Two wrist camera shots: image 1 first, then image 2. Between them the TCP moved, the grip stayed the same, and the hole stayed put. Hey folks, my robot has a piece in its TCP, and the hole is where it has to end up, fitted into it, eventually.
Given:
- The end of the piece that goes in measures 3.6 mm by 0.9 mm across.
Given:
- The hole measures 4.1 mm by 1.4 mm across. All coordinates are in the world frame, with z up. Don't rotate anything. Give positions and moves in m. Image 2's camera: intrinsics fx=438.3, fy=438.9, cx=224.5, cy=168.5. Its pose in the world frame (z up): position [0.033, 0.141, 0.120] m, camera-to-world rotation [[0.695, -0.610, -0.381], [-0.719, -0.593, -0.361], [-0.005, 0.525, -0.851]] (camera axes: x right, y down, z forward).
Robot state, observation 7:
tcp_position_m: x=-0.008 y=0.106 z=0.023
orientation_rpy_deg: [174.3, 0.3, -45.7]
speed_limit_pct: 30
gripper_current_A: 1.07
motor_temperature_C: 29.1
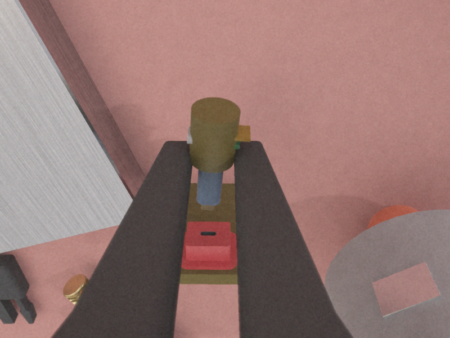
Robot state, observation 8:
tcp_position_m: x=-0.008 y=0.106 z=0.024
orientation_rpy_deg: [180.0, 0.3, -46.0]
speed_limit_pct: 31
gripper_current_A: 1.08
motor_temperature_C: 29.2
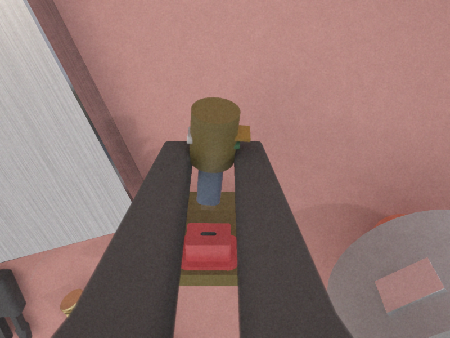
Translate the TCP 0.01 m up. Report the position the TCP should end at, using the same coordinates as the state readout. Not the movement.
x=-0.008 y=0.106 z=0.034
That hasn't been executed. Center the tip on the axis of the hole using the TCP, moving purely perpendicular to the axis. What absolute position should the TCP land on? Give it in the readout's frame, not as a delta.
x=-0.008 y=0.106 z=0.028
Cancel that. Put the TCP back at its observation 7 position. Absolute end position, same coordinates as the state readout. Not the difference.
x=-0.008 y=0.106 z=0.023
